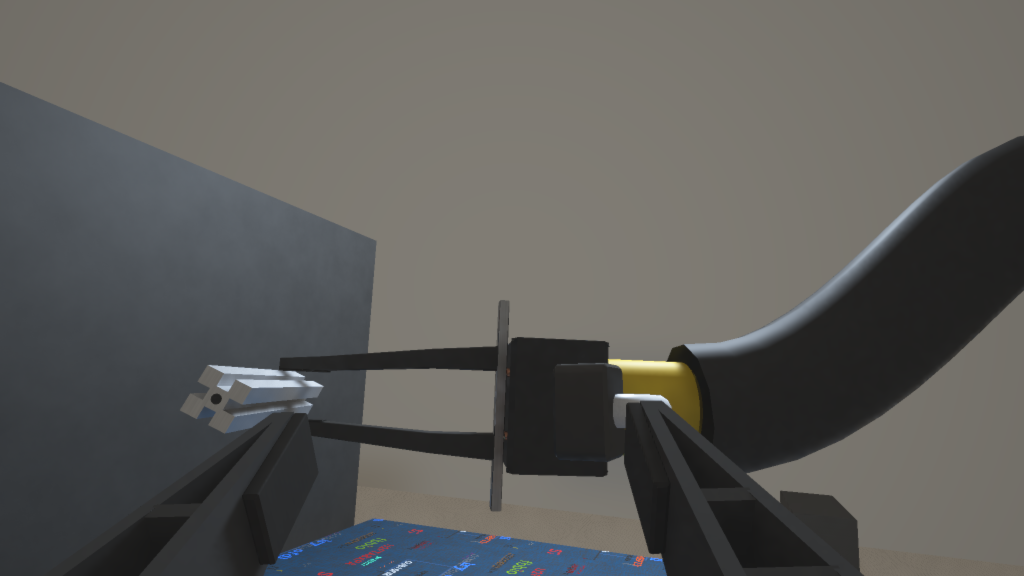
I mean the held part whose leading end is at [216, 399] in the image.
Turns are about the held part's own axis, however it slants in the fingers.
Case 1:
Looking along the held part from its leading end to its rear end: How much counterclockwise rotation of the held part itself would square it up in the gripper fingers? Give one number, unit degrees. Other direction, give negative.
25
